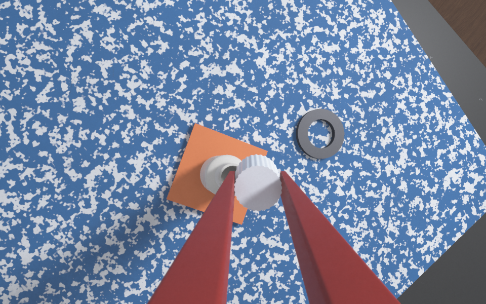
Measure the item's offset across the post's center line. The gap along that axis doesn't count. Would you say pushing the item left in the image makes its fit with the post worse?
No
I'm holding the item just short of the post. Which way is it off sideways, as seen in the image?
Right.
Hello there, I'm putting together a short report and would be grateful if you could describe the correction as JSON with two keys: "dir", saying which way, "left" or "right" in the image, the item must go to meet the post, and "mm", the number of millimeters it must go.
{"dir": "left", "mm": 9.0}
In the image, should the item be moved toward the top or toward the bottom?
Bottom
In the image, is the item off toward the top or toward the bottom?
Top
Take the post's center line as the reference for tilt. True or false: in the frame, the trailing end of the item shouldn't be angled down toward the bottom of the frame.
True
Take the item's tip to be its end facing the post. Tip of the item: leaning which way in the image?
Right
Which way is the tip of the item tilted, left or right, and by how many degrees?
Right, 12 degrees
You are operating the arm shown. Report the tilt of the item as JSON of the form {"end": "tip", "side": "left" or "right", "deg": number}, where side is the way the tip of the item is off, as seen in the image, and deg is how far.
{"end": "tip", "side": "right", "deg": 12}
